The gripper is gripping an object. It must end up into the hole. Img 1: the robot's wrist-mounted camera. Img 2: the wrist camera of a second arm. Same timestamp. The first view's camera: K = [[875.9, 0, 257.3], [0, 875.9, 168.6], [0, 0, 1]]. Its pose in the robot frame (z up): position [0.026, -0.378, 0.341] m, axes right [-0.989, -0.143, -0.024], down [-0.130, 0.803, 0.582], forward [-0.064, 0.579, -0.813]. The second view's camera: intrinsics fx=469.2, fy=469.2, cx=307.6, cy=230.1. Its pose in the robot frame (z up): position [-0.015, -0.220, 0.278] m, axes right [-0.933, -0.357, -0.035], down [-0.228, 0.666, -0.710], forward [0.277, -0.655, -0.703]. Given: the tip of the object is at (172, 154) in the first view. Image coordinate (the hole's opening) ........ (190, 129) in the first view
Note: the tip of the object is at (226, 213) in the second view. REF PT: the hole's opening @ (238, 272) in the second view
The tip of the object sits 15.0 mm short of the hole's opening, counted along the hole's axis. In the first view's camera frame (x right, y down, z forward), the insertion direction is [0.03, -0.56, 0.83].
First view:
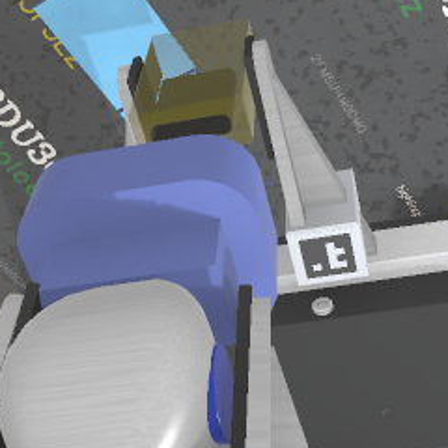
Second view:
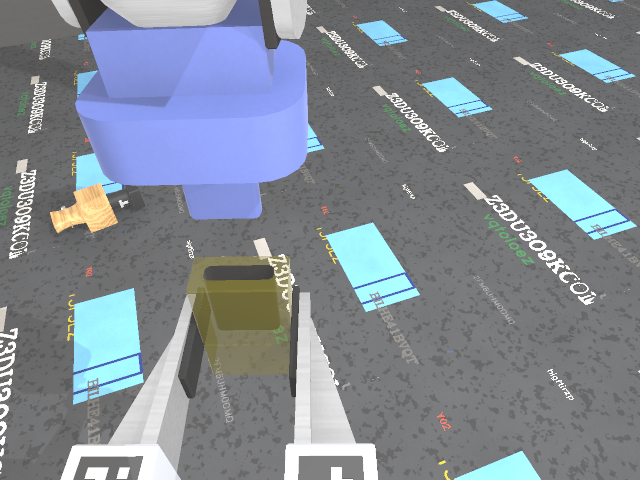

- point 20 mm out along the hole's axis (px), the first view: (181, 186)
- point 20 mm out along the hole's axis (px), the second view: (226, 208)
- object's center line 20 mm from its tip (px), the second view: (210, 135)
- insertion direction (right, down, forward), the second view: [0.03, 0.73, 0.68]
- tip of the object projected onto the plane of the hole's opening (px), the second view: (236, 260)
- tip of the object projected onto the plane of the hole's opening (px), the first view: (180, 113)
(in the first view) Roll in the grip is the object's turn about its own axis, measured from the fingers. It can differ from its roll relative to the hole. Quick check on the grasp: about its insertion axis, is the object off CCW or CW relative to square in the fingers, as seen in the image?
CCW
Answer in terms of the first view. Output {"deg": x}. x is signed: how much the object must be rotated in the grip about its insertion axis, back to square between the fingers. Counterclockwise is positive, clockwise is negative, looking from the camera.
{"deg": -12}
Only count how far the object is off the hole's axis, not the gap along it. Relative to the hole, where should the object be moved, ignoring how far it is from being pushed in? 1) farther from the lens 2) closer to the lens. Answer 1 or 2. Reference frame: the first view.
1
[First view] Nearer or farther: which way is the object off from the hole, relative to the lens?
Nearer
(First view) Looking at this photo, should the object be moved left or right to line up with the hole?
It should be moved right.
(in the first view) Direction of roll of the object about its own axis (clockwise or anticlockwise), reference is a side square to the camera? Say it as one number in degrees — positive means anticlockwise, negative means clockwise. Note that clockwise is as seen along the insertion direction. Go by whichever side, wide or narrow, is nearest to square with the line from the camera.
25
